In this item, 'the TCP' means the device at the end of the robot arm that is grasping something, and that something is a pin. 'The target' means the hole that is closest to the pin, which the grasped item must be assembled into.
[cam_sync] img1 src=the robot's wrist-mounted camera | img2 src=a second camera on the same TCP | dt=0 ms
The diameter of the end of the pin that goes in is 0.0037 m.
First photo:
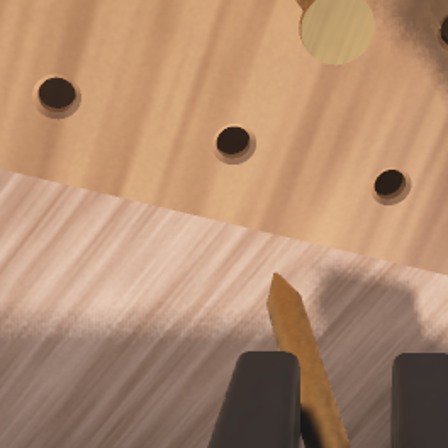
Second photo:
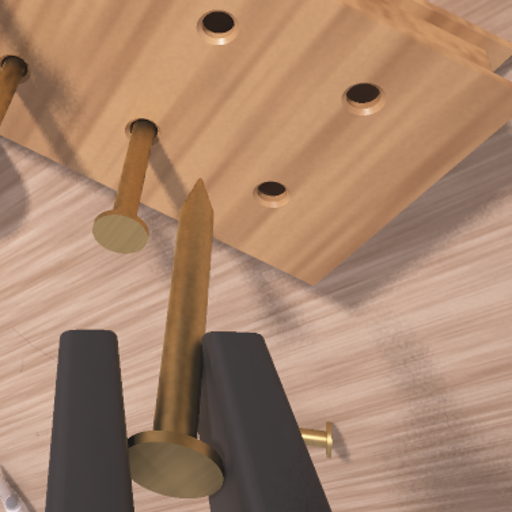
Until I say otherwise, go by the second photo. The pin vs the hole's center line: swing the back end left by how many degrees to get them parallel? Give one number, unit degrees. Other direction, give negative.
+1
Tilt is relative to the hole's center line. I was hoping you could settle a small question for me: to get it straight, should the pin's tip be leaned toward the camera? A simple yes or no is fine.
Yes
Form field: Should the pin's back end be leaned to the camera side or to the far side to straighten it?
The back end should be leaned 2° to the far side.
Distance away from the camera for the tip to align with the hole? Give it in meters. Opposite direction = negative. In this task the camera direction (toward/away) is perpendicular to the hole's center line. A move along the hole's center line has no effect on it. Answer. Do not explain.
+0.0009
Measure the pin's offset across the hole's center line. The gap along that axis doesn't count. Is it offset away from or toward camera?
Toward
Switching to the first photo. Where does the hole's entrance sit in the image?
[234, 144]
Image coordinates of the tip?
[275, 274]
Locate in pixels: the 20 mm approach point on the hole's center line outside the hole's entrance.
[258, 210]
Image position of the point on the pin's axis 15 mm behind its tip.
[301, 359]
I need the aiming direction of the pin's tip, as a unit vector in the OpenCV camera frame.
[-0.19, -0.47, 0.86]
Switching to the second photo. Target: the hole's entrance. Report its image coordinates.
[217, 27]
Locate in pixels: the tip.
[200, 180]
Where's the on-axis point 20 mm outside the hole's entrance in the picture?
[205, 112]
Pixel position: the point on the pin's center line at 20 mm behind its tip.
[186, 320]
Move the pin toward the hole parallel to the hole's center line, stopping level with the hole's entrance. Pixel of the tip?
[221, 23]
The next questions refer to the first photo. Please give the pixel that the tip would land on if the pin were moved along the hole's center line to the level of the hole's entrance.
[231, 150]
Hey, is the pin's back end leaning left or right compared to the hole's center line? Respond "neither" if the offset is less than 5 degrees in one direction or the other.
neither
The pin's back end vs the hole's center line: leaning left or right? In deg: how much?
2 degrees left
